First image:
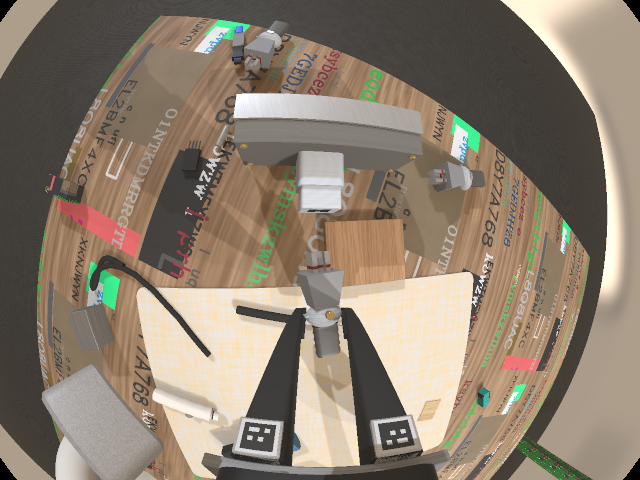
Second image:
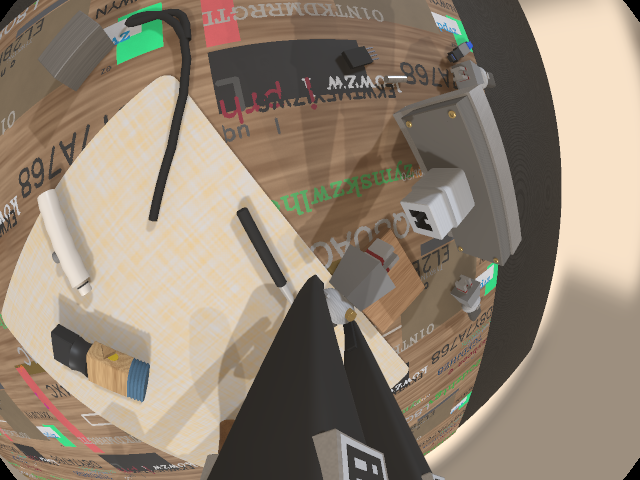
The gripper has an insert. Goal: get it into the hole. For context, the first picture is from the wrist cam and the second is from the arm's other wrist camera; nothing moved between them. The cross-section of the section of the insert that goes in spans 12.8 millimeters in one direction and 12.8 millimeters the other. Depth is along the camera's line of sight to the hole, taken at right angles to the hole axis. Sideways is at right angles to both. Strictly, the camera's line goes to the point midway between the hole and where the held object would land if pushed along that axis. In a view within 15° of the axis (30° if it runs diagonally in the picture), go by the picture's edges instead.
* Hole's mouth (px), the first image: (318, 210)
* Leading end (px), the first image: (316, 251)
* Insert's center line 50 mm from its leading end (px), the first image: (324, 319)
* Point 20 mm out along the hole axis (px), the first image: (318, 239)
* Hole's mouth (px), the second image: (420, 220)
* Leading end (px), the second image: (388, 248)
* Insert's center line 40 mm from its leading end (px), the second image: (342, 299)
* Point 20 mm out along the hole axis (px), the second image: (400, 240)
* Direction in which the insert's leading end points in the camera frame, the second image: [0.69, -0.71, 0.12]
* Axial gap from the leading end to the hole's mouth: 29 mm
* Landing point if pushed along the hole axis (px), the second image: (419, 218)
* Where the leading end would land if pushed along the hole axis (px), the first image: (316, 210)

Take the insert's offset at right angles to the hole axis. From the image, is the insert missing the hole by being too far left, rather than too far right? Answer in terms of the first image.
Yes

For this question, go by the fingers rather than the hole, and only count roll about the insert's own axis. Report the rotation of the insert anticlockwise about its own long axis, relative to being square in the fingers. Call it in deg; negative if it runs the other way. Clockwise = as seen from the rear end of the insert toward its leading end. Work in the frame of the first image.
-22.1

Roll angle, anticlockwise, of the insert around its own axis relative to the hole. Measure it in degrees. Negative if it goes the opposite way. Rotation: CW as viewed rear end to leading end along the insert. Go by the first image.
-12.5

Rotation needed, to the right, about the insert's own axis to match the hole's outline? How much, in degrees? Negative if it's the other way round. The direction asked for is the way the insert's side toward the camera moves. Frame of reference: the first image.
-12.5
